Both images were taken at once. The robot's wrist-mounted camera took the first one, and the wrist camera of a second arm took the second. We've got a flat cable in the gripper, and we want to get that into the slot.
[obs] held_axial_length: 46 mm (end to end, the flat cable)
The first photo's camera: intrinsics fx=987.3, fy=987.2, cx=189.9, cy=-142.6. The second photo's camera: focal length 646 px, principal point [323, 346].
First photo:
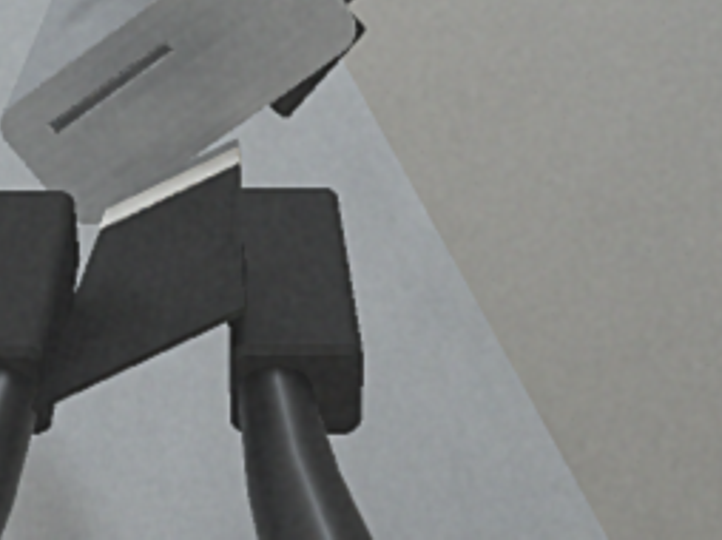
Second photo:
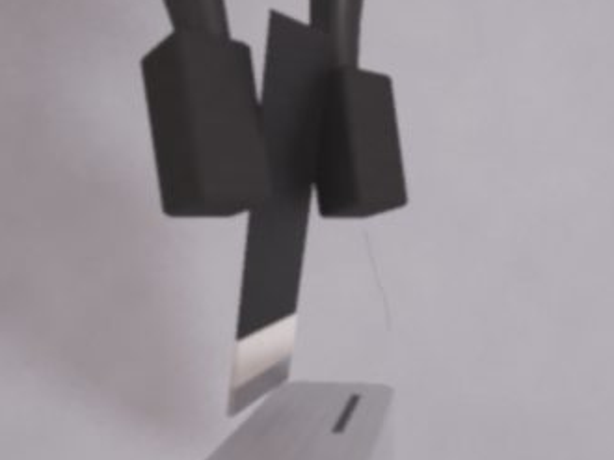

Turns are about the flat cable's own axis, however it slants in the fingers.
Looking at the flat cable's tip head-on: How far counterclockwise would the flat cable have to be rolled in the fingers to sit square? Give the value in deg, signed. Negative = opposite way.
25

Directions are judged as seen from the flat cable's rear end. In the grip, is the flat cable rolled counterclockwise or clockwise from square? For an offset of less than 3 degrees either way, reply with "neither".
counterclockwise

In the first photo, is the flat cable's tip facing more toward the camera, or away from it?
away
